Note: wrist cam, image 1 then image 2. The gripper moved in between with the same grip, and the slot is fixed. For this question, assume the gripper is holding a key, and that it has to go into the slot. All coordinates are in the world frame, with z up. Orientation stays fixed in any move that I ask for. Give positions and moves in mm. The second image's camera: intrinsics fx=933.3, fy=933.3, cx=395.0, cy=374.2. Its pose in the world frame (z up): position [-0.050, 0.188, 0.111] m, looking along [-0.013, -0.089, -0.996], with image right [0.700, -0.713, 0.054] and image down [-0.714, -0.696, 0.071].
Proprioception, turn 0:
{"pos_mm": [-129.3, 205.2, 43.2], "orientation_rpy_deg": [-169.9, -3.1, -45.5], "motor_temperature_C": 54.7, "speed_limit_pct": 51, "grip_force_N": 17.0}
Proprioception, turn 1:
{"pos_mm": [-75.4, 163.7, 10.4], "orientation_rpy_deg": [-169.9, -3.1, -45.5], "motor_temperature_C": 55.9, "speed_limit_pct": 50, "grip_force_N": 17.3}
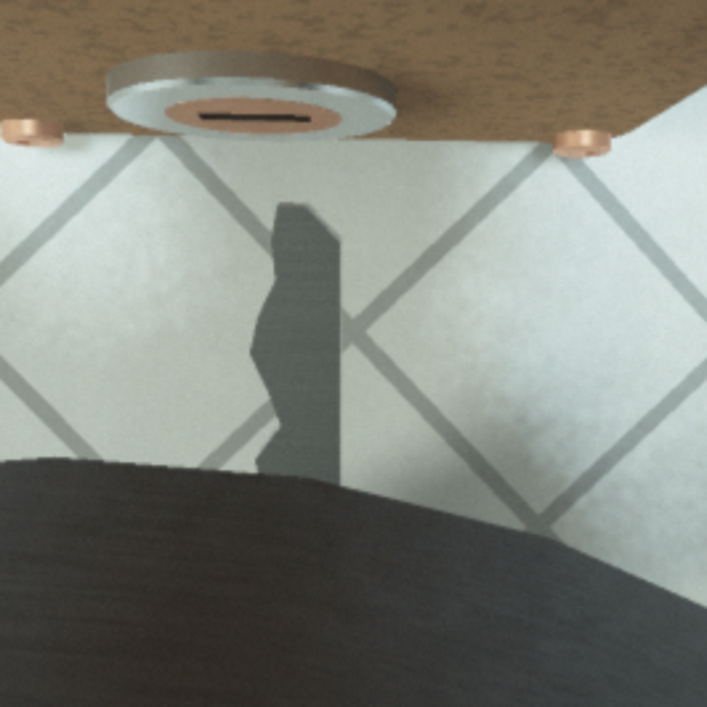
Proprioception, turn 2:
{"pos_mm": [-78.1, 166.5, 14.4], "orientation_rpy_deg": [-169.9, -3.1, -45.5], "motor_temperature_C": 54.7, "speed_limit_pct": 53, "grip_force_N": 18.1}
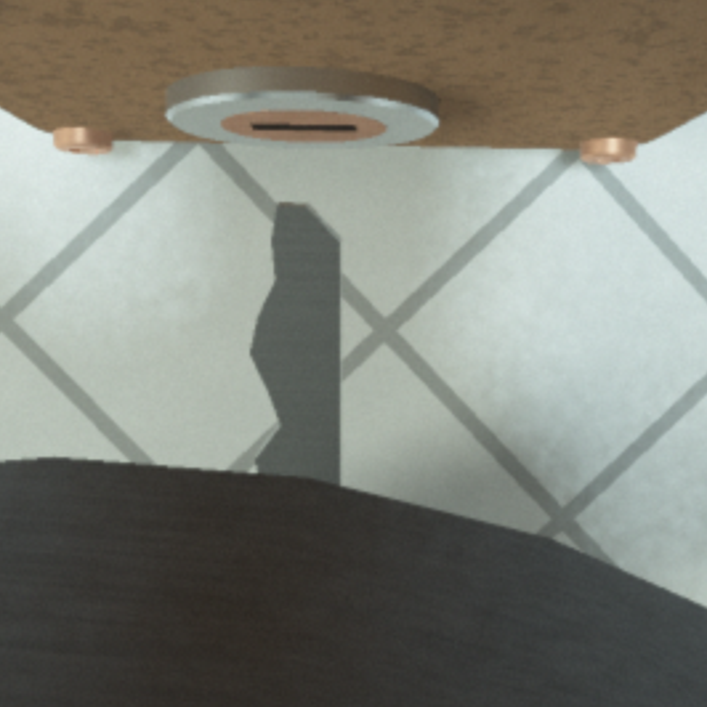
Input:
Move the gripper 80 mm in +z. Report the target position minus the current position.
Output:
[0.0, 0.0, 80.0]
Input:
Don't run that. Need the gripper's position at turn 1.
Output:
[-75.4, 163.7, 10.4]
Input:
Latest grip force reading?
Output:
18.1 N
